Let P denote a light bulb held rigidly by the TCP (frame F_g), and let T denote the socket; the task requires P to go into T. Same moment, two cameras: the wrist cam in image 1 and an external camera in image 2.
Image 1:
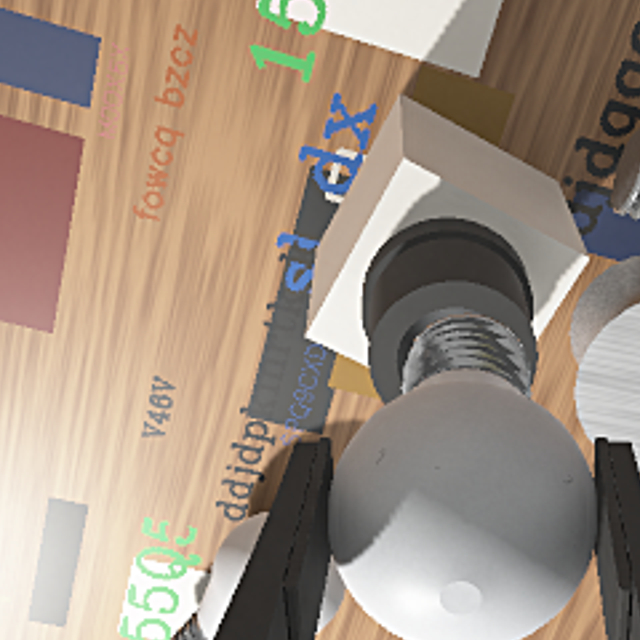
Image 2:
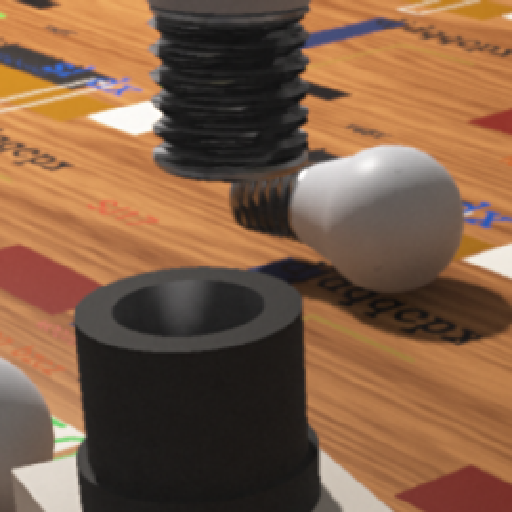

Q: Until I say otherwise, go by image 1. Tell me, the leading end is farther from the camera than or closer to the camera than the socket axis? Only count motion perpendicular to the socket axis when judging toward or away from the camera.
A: Closer

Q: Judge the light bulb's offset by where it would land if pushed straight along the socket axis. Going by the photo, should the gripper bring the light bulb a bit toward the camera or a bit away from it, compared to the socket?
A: A bit away from the camera, 12 mm.

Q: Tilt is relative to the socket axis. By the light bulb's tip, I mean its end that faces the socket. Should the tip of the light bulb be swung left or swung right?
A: It should be swung left.

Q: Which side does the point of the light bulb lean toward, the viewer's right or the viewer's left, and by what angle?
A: The viewer's right, 4°
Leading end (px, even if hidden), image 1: (467,367)
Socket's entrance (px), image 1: (453,360)
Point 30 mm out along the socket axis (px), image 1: (461,423)
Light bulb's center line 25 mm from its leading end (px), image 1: (465,427)
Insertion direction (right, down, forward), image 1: [-0.08, -0.50, 0.86]
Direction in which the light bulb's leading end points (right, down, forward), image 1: [0.00, -0.50, 0.86]
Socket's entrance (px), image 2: (188,307)
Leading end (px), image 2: (230,164)
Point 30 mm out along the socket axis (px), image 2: (176,137)
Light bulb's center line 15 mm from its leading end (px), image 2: (229,70)
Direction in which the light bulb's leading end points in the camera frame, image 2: [0.00, 0.90, 0.43]
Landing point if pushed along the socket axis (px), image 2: (239,323)
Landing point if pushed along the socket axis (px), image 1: (459,312)

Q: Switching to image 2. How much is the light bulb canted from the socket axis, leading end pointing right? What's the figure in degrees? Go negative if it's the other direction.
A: -3

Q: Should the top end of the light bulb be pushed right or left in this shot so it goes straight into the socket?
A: Left.
